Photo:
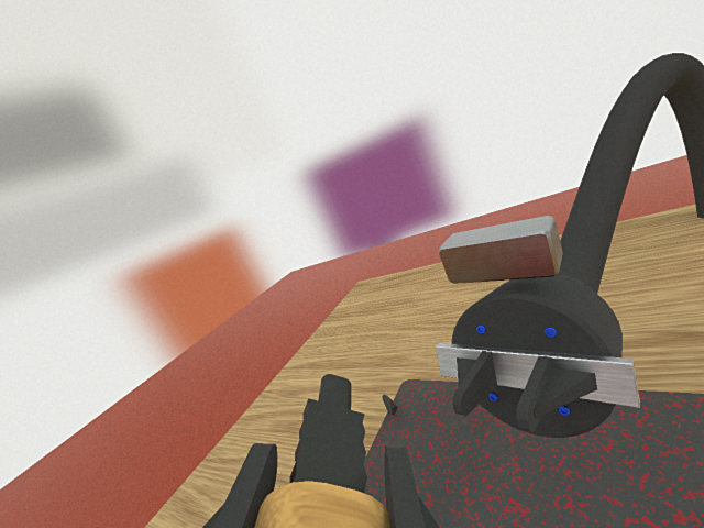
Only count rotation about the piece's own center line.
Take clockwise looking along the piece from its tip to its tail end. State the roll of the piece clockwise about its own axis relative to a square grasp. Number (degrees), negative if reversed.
-19
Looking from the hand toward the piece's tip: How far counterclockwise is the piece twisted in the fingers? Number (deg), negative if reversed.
-19
